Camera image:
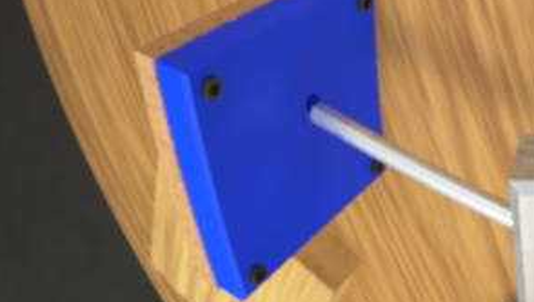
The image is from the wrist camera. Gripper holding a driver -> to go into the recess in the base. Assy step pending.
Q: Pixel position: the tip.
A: (315, 111)

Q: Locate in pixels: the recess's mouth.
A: (313, 102)

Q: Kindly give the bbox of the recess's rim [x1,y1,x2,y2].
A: [305, 92, 320, 113]

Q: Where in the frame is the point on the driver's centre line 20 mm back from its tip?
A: (387, 152)

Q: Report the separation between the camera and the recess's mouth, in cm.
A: 15.8 cm

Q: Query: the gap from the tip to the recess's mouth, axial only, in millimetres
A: 4.0

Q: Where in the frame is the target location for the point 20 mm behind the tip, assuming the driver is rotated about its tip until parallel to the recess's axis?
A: (387, 138)

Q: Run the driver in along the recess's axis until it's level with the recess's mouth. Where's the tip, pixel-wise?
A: (302, 106)

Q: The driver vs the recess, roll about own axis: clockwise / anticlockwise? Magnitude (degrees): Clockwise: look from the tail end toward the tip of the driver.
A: Can't tell exactly from this view: somewhere between 18° clockwise and 16° anticlockwise. I'd look again from closer, or from another side.

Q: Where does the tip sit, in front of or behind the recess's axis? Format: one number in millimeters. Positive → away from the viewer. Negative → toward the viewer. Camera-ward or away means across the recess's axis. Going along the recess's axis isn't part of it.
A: -3.4

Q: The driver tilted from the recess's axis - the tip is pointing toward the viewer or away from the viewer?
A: Toward

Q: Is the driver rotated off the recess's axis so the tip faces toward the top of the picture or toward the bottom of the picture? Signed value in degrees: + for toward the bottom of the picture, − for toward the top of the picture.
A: -8

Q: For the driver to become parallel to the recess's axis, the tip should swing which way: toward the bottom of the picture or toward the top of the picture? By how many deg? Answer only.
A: 8° down

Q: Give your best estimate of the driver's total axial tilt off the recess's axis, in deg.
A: 11
